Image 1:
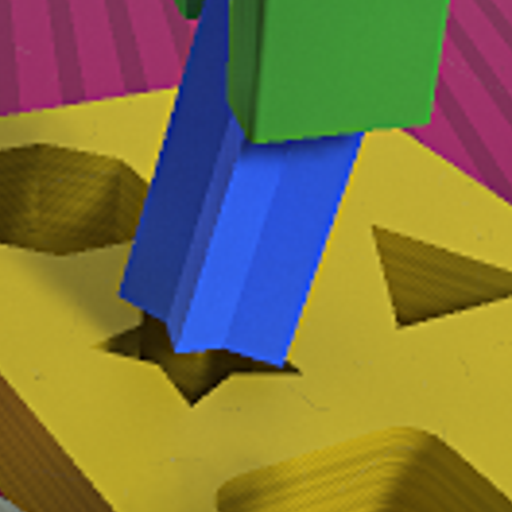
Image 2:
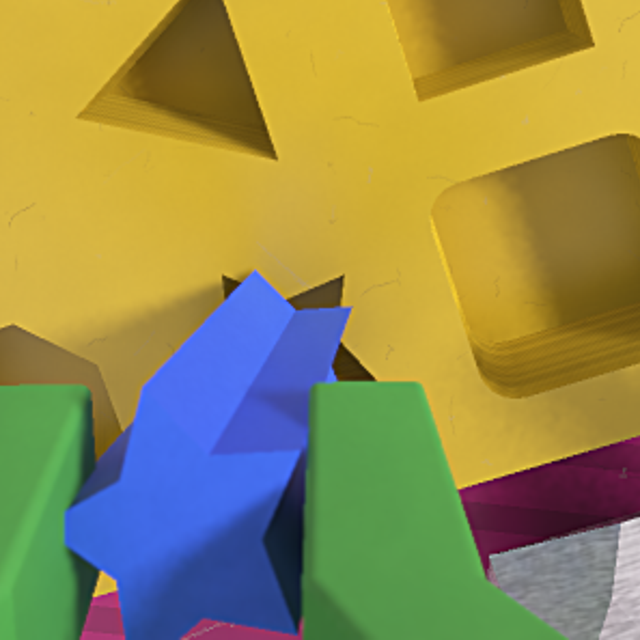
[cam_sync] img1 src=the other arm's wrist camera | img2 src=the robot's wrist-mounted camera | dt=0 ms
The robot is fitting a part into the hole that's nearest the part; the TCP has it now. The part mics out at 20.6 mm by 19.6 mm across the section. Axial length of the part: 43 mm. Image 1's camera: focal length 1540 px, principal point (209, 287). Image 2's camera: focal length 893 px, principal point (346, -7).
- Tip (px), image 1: (208, 321)
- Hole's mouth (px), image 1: (198, 341)
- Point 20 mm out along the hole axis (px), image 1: (218, 188)
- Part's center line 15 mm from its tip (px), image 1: (247, 204)
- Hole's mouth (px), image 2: (283, 355)
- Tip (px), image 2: (279, 357)
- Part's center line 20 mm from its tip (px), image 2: (246, 418)
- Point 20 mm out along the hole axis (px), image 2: (266, 453)
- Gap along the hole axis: 2.5 mm
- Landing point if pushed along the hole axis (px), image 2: (281, 347)
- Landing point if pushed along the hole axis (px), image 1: (206, 339)
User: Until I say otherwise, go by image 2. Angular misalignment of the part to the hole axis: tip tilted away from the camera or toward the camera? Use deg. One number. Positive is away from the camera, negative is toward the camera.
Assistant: 11
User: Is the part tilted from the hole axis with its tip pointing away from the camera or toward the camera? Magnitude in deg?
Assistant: 11° away
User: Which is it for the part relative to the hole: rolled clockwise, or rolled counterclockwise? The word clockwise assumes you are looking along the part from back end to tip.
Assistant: Clockwise
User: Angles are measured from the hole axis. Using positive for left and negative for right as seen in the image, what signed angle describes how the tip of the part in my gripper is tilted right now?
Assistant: -6°
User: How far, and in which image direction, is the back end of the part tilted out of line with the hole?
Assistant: 6° to the left
